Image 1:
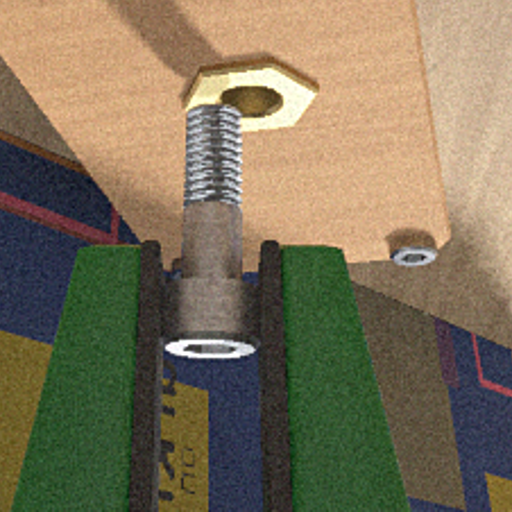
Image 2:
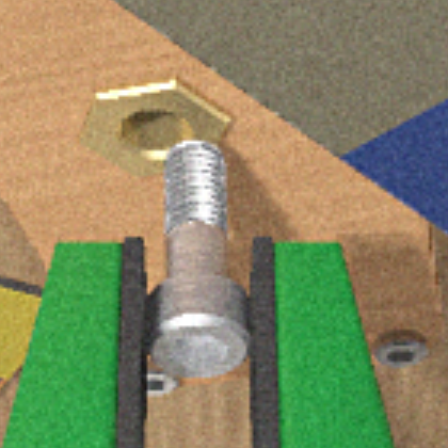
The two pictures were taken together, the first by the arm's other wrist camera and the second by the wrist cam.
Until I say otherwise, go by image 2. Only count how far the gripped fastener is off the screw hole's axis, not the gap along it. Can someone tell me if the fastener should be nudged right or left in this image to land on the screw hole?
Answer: It should be nudged left.

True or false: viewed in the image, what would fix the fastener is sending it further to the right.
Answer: False

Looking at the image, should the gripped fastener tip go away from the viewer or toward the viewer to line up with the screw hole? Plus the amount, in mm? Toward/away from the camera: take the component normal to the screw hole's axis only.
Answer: 1.2 mm toward

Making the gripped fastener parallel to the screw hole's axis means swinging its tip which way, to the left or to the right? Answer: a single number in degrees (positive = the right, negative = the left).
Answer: 1
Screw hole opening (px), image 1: (250, 102)
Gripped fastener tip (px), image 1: (214, 113)
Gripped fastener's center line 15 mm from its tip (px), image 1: (211, 263)
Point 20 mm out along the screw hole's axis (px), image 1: (256, 296)
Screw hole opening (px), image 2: (154, 134)
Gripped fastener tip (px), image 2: (194, 159)
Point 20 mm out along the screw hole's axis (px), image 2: (150, 314)
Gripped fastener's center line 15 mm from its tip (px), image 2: (197, 283)
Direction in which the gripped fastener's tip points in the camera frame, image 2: [-0.02, -0.81, 0.59]
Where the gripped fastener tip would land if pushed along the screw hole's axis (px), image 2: (194, 143)
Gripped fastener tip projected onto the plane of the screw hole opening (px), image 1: (214, 96)

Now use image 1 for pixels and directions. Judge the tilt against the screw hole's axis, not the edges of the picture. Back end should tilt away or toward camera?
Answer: toward

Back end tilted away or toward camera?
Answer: away
